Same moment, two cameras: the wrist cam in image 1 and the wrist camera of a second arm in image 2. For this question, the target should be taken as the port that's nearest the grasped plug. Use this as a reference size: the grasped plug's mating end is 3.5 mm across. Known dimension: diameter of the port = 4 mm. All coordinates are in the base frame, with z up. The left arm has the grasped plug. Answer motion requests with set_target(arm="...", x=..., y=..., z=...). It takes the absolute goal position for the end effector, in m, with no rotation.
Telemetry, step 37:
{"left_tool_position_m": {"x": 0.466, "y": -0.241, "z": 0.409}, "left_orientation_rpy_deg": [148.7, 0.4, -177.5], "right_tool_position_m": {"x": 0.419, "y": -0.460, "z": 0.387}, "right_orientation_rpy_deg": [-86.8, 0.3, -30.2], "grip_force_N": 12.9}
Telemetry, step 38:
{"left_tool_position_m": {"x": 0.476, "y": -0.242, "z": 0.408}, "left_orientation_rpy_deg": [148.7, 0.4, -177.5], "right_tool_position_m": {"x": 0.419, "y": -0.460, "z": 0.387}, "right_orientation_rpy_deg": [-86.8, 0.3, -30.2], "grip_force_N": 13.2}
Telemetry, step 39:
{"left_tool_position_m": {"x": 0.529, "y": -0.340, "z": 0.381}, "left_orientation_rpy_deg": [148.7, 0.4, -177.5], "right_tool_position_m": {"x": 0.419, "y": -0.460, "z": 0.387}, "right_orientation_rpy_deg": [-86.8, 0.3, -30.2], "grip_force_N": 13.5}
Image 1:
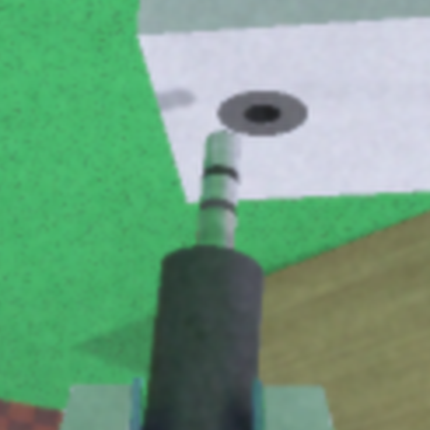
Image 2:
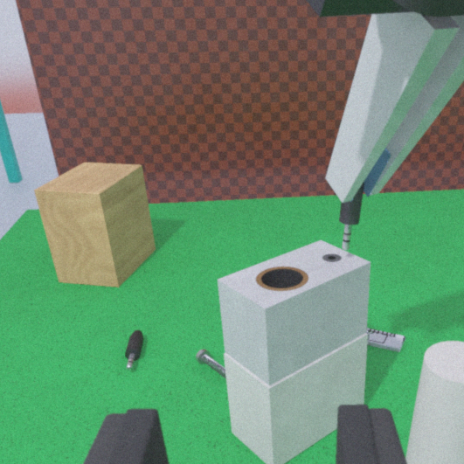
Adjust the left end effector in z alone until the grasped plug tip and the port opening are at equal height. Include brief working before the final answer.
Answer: Now at {"x": 0.529, "y": -0.340, "z": 0.381}
Move by {"x": 0.000, "y": 0.000, "z": -0.006}
x: 0.529 + 0.000 = 0.529
y: -0.340 + 0.000 = -0.340
z: 0.381 - 0.006 = 0.375
So: set_target(arm="left", x=0.529, y=-0.340, z=0.375)
